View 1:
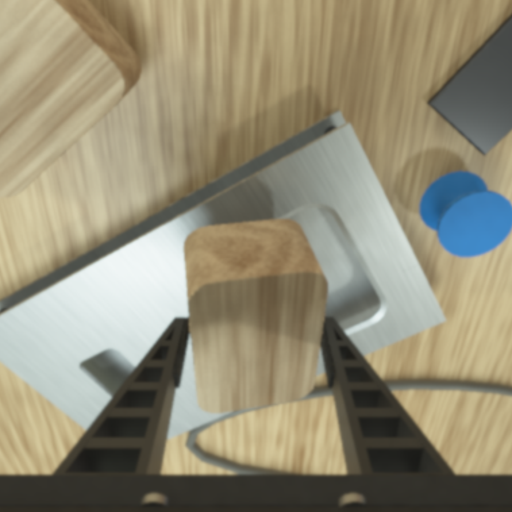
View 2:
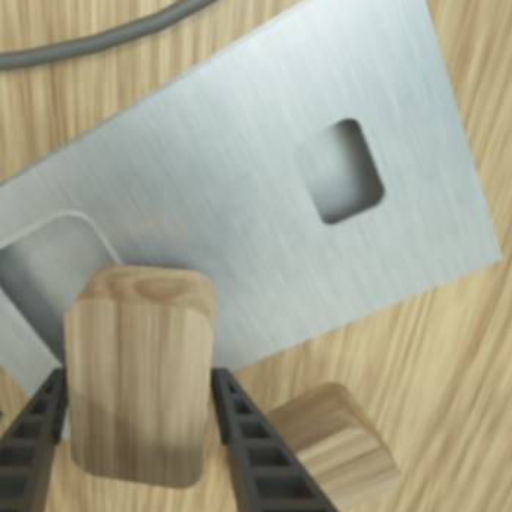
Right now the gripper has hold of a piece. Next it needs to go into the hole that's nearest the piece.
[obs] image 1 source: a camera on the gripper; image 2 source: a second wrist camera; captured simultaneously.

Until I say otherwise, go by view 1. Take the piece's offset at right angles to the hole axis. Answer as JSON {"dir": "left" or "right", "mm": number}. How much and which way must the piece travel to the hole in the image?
{"dir": "right", "mm": 22.8}

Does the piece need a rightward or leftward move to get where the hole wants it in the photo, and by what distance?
Rightward, 22.8 mm

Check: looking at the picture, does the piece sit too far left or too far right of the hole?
Too far left

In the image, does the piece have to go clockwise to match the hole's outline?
No.

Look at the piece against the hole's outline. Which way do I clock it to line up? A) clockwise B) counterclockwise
B

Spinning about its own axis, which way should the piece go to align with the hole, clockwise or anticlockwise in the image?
It should go anticlockwise.

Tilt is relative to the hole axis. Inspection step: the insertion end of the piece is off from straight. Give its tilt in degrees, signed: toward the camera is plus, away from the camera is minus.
6°

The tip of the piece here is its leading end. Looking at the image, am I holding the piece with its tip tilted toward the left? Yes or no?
Yes

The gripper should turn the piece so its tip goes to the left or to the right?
So the tip goes to the right.

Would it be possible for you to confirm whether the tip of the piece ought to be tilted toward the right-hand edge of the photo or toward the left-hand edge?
It ought to be tilted toward the right-hand edge.

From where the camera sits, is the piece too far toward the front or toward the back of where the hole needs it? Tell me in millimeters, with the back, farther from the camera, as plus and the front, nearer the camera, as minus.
-11.2 mm

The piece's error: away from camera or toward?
Toward the camera.

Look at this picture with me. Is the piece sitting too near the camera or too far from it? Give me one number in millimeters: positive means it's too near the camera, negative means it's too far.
+11.2 mm
